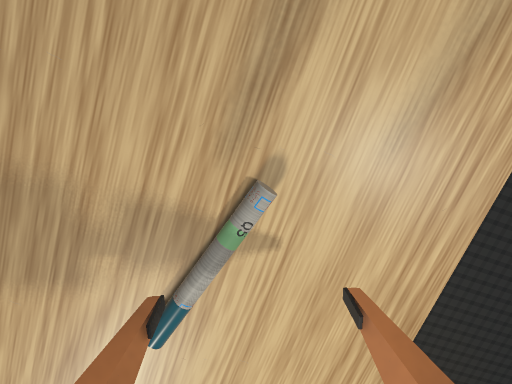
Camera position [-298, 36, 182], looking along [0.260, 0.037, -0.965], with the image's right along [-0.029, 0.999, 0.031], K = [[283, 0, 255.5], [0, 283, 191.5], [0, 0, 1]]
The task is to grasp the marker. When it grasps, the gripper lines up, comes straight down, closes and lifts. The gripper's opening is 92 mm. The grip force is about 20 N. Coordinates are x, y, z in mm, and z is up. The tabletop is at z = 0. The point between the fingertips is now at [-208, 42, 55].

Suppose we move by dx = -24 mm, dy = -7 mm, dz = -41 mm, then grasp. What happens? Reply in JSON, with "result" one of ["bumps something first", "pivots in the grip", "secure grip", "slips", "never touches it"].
{"result": "slips"}
